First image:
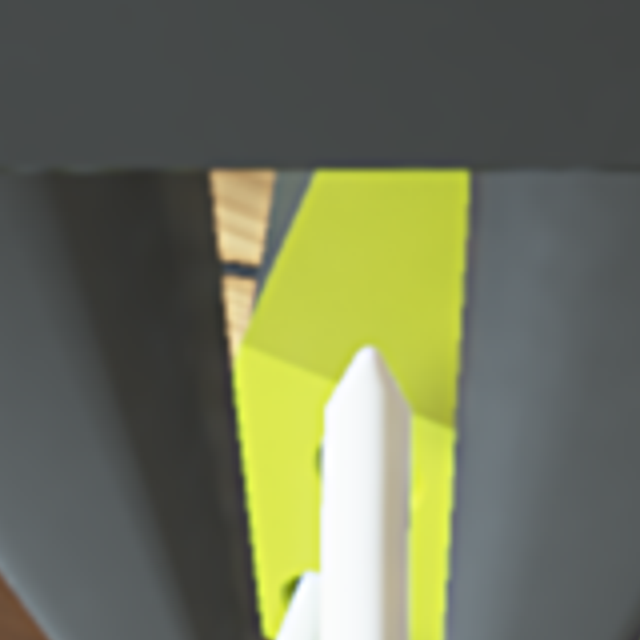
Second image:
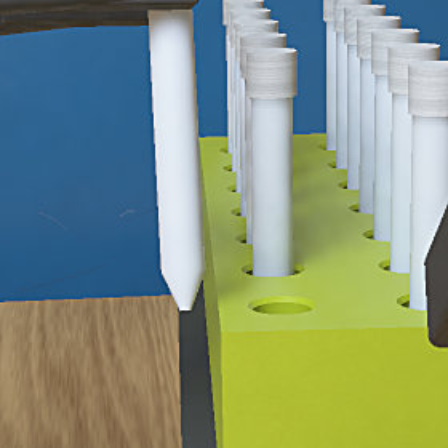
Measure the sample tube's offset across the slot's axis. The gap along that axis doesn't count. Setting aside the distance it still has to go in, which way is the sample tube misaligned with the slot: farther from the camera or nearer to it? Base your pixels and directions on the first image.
Nearer
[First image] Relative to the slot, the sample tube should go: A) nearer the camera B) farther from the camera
B
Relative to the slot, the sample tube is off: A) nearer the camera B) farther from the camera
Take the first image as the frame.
A
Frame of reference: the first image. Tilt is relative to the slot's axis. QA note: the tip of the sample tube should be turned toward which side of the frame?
Right
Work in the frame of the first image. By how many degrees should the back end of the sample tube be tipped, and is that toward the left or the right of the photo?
17°, toward the left.
